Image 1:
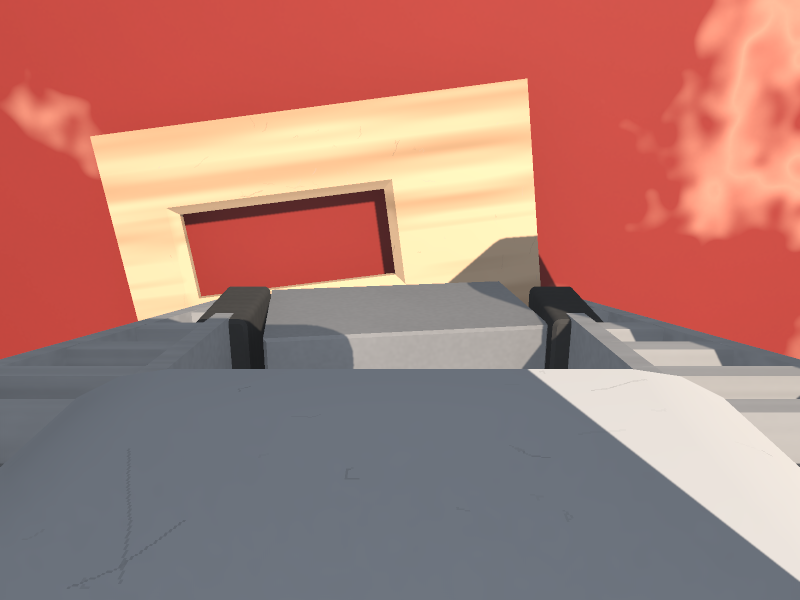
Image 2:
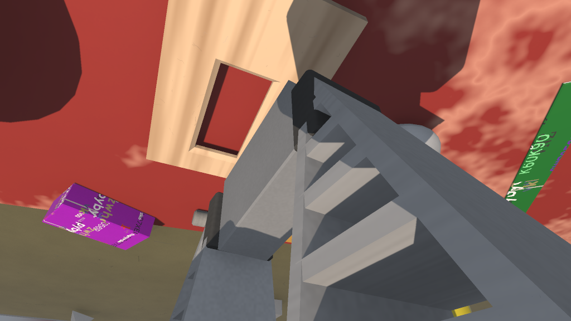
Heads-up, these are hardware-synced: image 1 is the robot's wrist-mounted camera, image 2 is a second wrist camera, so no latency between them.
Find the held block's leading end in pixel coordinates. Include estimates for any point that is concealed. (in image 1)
[388, 323]

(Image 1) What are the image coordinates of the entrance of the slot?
[287, 246]

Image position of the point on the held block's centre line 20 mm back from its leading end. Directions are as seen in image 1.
[404, 365]

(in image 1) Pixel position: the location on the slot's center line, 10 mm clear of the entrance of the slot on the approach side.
[279, 257]

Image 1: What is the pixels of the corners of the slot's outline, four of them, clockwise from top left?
[177, 216], [383, 189], [395, 276], [196, 300]

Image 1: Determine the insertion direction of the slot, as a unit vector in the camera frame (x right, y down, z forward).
[0.00, -0.29, 0.96]

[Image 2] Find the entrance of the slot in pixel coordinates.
[229, 120]

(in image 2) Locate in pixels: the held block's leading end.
[274, 145]

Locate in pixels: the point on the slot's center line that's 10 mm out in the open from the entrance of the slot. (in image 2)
[226, 138]

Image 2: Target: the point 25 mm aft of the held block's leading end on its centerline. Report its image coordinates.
[280, 211]

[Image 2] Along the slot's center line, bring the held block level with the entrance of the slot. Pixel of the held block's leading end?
[274, 88]

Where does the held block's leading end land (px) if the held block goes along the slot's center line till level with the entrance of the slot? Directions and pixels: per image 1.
[390, 281]

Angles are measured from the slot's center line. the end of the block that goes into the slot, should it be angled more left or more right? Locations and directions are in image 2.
right

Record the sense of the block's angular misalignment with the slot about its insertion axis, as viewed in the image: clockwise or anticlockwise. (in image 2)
clockwise

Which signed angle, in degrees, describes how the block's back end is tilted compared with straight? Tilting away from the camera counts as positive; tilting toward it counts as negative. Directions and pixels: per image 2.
-8°

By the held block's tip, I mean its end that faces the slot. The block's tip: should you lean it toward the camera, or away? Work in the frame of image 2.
toward

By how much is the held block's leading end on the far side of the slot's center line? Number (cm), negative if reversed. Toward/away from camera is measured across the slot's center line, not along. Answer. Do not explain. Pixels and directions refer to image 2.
-1.77

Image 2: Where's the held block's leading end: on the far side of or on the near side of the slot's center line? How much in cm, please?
Near side, 1.77 cm
